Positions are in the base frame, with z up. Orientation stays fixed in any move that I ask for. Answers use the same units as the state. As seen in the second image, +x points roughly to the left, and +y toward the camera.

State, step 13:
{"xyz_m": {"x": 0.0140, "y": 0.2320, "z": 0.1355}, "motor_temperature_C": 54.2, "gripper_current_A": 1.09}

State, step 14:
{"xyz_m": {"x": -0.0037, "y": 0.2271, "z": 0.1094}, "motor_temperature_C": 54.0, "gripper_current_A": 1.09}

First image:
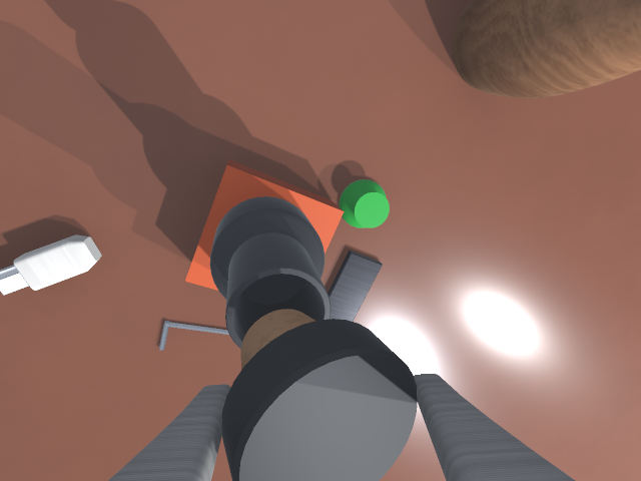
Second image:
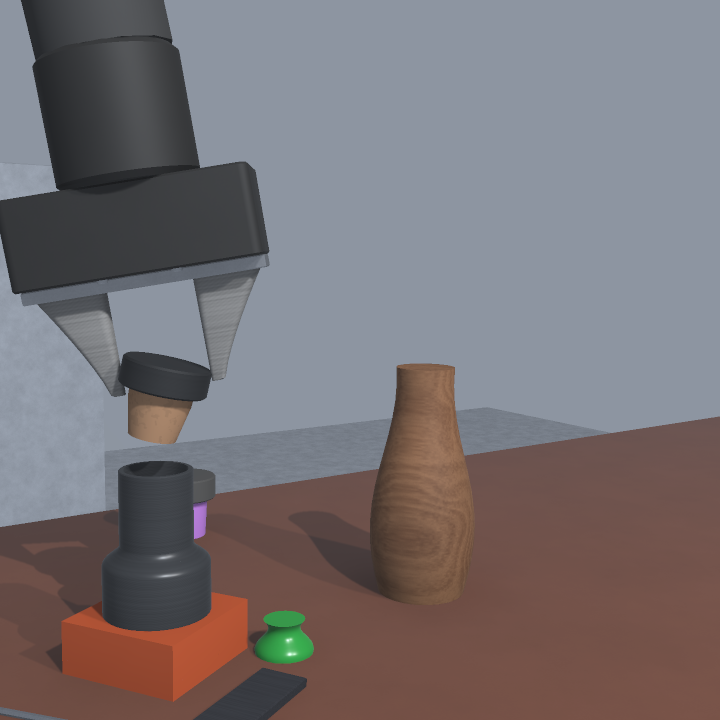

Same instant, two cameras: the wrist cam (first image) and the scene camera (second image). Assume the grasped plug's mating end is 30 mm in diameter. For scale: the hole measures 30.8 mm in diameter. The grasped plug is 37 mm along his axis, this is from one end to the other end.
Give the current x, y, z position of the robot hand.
{"x": -0.0037, "y": 0.2271, "z": 0.1094}

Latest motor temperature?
54.0 C

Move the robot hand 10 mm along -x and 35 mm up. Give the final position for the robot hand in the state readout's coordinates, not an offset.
{"x": -0.0137, "y": 0.2271, "z": 0.1444}
